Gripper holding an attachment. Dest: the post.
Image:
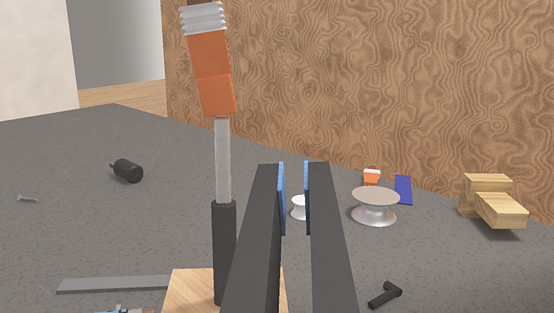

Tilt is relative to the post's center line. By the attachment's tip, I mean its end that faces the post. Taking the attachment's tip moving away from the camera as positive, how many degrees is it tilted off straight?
-3°
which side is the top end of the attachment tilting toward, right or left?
left
